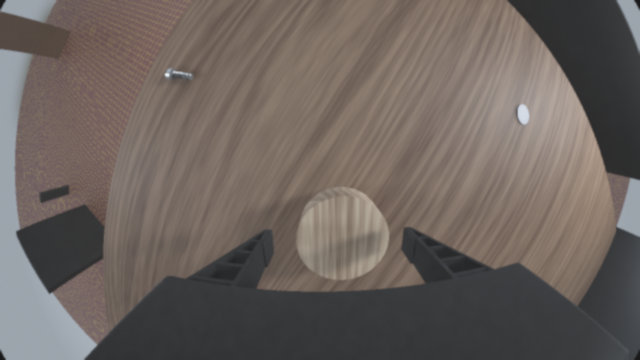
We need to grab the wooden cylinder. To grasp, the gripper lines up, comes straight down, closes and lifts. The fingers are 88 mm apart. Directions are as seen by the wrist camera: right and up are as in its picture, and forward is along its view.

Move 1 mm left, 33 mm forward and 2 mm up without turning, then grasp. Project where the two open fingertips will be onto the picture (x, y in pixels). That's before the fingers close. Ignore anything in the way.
[280, 227] and [387, 226]

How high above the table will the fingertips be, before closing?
9 mm

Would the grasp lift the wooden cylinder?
Yes.
